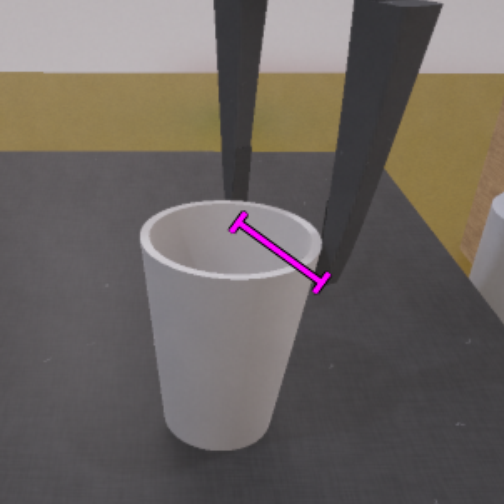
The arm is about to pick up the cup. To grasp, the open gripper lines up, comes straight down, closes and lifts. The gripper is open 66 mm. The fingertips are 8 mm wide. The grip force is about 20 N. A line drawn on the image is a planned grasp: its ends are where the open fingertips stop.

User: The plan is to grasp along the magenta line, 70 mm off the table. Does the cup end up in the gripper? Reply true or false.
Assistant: false
